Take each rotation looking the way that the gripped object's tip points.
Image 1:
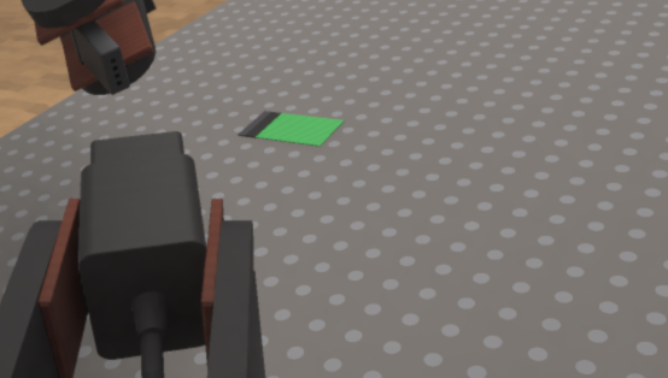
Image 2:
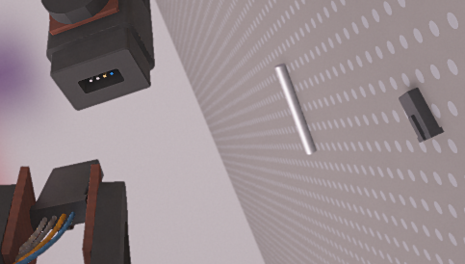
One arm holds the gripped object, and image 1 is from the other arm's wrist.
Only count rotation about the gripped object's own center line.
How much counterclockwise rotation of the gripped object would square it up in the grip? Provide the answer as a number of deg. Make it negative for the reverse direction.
-14

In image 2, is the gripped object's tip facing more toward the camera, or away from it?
Away

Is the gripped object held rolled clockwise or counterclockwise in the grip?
Counterclockwise
